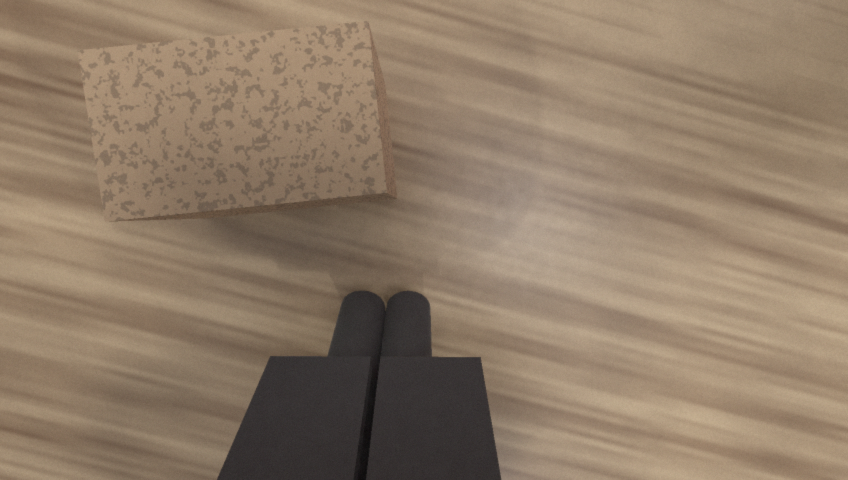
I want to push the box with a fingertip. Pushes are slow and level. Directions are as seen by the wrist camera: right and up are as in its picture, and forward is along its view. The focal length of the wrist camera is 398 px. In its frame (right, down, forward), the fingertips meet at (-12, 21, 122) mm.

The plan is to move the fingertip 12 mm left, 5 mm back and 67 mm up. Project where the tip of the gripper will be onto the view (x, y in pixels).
(343, 85)

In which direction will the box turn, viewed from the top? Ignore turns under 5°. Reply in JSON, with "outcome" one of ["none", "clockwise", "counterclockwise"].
{"outcome": "counterclockwise"}

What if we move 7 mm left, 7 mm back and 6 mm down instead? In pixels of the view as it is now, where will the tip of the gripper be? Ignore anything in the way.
(358, 333)

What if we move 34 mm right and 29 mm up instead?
(496, 215)
